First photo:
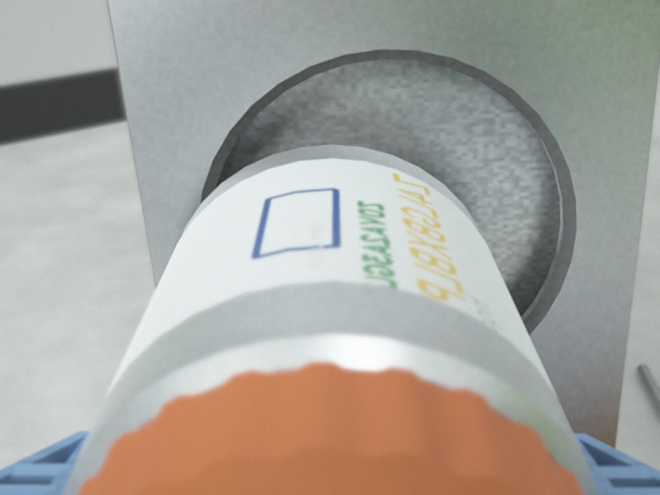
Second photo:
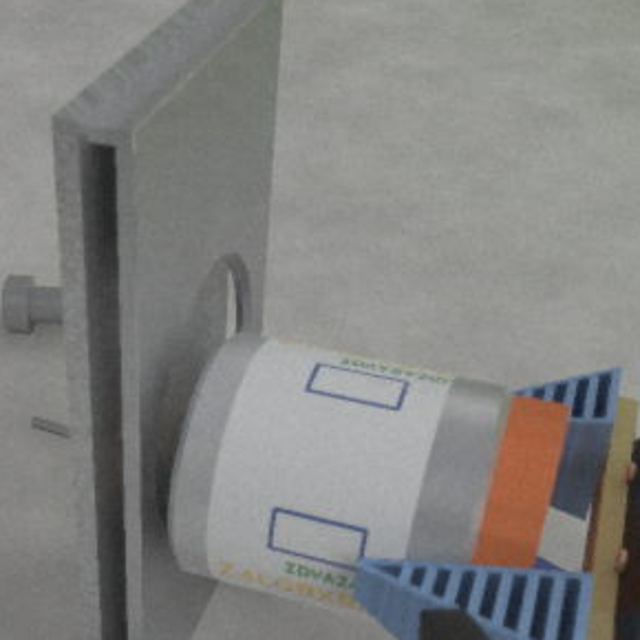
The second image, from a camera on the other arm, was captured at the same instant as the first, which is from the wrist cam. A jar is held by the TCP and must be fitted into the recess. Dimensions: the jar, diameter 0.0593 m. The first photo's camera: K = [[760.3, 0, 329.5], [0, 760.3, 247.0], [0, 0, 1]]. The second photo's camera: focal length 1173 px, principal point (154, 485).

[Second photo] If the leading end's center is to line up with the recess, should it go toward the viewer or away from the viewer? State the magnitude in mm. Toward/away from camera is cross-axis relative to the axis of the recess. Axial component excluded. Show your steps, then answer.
The second photo: leading end at (208, 451), recess at (207, 394)
The first photo: leading end at (332, 296), recess at (386, 241)
Let g be the gap along the axis, d the offset away from the second photo's camera, and s the offset downward in the second photo
s ≈ 13.4 mm
In the second photo it looks 3.2 mm out along the axis: 0.97 g + 0.26 d - 0.01 s = 3.2
In the first photo it looks -11.6 mm across the axis (right is positive): 0.72 d - 0.7 s = -11.6
Solving: g = 4.3 mm, d = -3.1 mm
Answer: 3.1 mm away
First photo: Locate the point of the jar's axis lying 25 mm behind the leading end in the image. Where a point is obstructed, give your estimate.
(331, 370)
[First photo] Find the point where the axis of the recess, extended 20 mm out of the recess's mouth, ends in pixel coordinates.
(394, 290)
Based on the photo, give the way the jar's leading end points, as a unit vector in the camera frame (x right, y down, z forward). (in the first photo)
[0.00, -0.40, 0.91]
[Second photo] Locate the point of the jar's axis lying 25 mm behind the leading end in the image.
(307, 474)
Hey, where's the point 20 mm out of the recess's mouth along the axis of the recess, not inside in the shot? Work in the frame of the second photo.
(285, 411)
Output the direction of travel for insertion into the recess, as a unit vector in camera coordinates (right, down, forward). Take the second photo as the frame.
[-0.93, -0.23, 0.29]
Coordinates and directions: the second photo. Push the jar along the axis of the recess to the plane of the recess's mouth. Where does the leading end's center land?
(192, 447)
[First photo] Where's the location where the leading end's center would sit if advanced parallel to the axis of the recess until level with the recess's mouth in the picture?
(332, 285)
